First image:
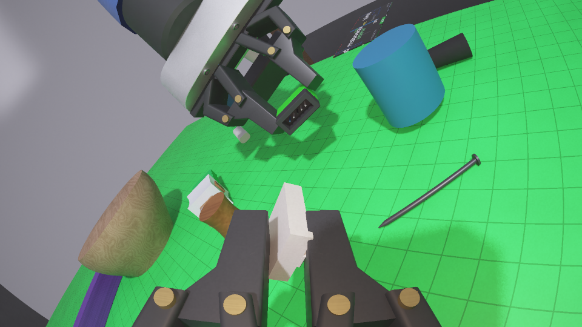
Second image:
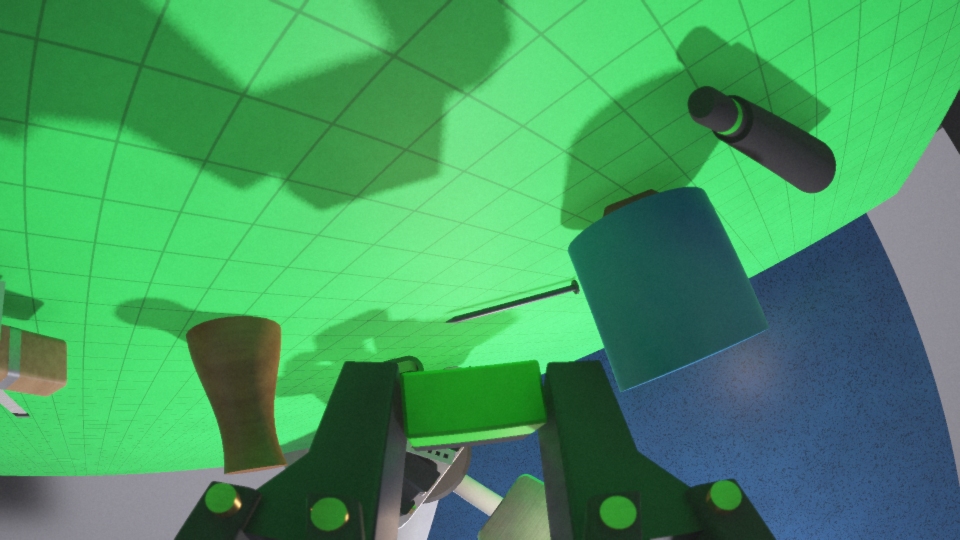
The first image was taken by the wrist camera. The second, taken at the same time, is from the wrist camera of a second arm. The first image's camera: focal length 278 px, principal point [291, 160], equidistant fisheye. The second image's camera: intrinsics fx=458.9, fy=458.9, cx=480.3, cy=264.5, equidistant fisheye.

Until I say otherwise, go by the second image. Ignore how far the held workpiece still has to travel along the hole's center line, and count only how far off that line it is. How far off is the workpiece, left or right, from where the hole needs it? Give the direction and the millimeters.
9.8 mm left
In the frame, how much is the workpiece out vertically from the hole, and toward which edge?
0.6 mm, toward the bottom edge
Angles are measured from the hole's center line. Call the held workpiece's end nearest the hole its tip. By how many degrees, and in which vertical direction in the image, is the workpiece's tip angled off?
5.9° down
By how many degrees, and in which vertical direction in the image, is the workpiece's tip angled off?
5.9° down
